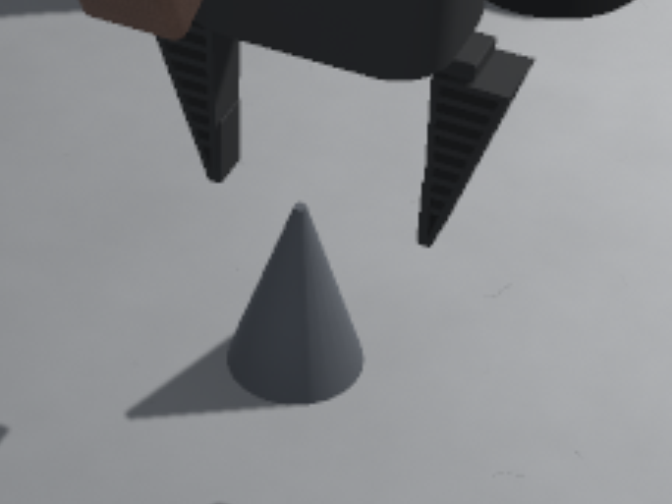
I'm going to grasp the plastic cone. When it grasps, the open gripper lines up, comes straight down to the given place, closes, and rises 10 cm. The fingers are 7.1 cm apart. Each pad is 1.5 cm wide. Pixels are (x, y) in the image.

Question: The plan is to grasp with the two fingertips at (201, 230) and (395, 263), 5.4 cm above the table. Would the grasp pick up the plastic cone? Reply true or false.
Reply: true
